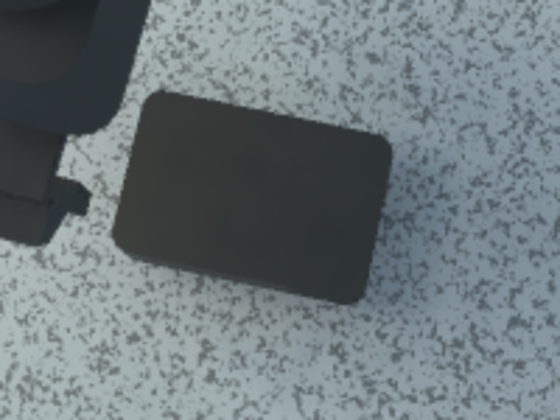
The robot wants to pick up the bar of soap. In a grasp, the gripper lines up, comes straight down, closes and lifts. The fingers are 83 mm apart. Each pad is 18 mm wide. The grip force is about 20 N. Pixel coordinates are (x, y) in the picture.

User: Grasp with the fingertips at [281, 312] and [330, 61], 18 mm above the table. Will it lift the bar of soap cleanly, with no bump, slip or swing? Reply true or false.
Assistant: true
